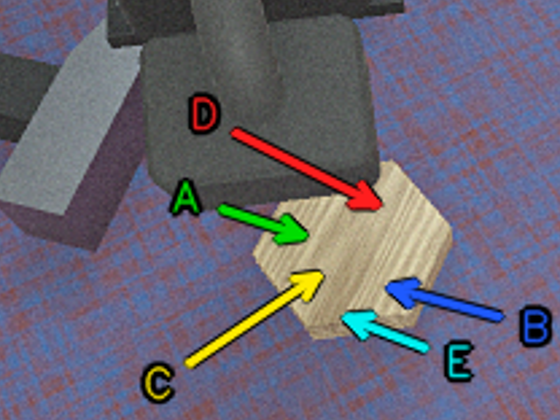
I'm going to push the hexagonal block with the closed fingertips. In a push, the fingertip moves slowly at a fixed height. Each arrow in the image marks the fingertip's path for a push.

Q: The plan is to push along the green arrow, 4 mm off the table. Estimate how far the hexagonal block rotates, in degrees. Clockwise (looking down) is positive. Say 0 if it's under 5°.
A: 0
